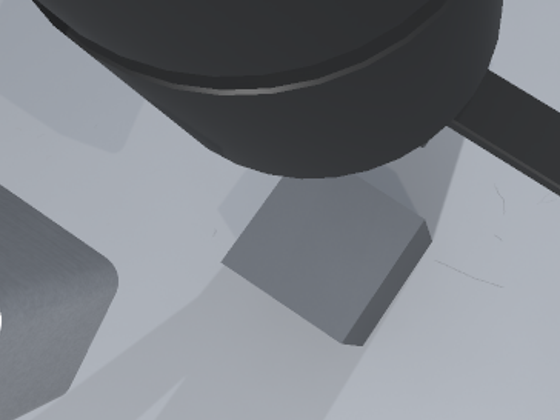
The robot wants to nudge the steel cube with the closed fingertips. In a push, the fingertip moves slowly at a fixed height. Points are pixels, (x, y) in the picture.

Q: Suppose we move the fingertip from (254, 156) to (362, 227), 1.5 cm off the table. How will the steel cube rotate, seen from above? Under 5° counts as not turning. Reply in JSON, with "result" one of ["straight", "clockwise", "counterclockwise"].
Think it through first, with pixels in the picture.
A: In the picture, it goes mostly right.
The center of mass is at (336, 250).
The push's line passes above the center of mass.
Pushing right, above the center of mass, turns it clockwise.
Answer: {"result": "clockwise"}
